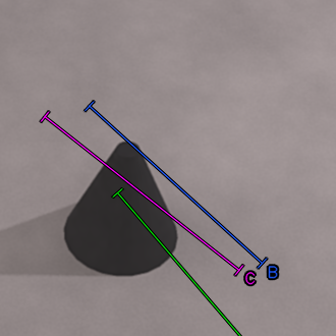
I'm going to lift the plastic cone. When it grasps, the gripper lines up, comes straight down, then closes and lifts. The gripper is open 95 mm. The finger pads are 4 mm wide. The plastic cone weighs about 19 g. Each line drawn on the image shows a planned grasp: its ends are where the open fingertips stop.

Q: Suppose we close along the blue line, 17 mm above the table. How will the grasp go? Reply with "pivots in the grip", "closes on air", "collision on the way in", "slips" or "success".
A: closes on air
